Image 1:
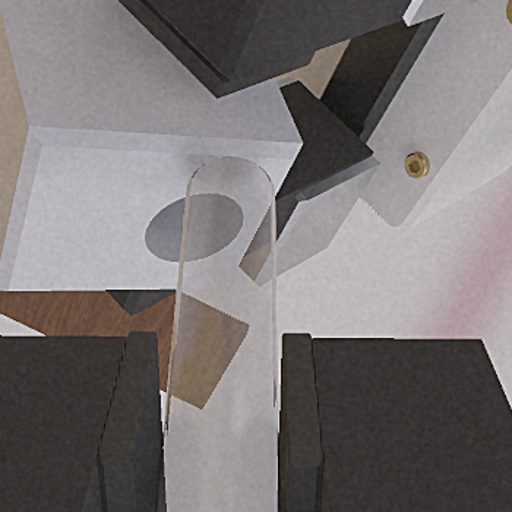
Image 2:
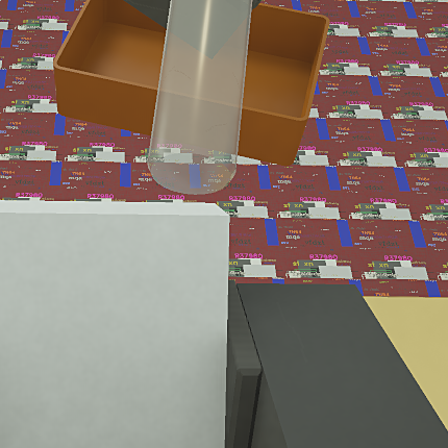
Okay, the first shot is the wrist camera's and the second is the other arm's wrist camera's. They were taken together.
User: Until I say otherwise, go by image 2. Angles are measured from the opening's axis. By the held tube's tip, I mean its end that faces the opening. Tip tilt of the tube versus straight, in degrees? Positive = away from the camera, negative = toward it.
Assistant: -21°
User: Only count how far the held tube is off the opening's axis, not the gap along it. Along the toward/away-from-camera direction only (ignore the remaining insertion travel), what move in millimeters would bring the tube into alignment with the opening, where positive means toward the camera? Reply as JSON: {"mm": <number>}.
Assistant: {"mm": 0.7}
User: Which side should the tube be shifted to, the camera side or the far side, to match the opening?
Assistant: The camera side, 0.7 mm.
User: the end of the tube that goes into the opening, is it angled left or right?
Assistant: left
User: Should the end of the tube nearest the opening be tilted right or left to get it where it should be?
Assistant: right
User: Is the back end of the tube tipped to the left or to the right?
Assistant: right
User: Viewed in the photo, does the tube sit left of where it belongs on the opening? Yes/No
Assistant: No
